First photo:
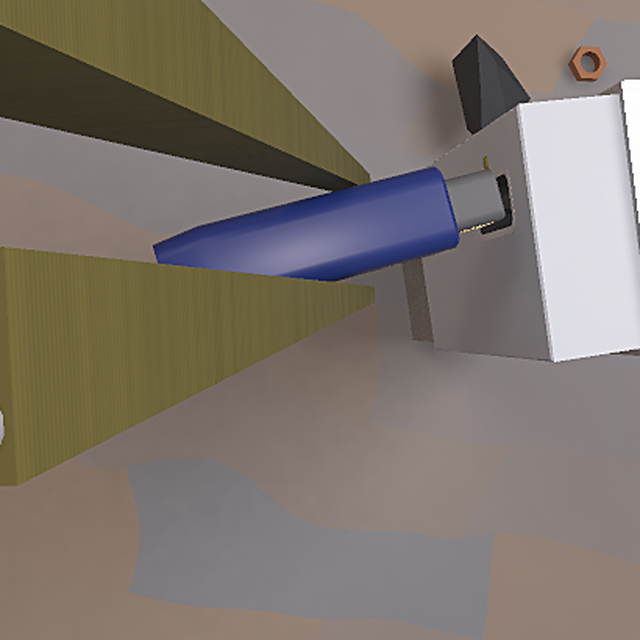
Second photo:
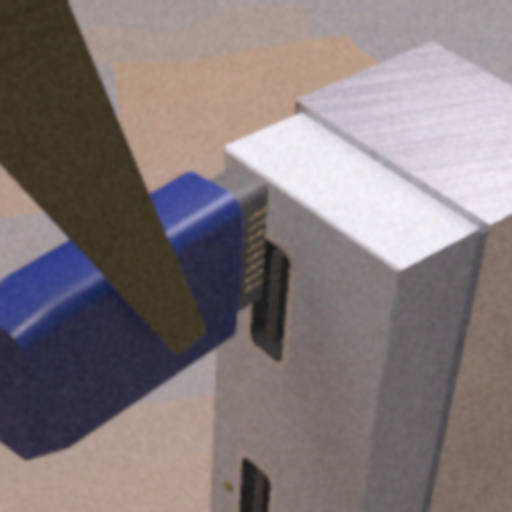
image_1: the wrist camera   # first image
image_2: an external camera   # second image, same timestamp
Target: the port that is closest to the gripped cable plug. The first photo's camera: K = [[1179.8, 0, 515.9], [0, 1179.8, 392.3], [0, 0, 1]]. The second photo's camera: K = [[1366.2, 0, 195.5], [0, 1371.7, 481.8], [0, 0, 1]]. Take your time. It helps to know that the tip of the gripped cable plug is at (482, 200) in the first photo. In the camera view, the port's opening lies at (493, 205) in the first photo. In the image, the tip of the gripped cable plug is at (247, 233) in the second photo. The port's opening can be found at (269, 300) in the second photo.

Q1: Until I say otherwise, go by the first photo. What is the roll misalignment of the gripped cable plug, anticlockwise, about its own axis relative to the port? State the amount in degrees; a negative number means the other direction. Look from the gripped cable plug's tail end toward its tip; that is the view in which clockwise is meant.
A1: 0.2
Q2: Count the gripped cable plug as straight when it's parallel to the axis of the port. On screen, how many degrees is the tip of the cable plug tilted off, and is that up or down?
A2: 7.5°, up
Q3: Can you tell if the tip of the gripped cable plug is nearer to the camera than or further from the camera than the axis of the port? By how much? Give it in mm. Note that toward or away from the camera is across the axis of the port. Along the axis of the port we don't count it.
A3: nearer, 14.4 mm
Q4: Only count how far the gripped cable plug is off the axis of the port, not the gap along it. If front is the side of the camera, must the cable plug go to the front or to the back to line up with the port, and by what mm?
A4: To the back, 14.4 mm.
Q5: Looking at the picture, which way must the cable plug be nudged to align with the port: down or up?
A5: Down
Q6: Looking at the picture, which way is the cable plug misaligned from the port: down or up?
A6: Up
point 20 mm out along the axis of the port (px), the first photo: (366, 221)
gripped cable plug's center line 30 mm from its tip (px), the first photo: (277, 254)
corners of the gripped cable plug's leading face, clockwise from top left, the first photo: (460, 184), (493, 166), (507, 217), (473, 229)
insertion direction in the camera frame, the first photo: [0.95, -0.16, 0.25]
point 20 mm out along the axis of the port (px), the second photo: (164, 353)
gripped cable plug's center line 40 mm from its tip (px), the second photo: (34, 367)
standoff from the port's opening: 5.2 mm
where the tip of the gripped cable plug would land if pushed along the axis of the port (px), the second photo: (275, 220)
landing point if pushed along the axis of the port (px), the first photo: (517, 196)
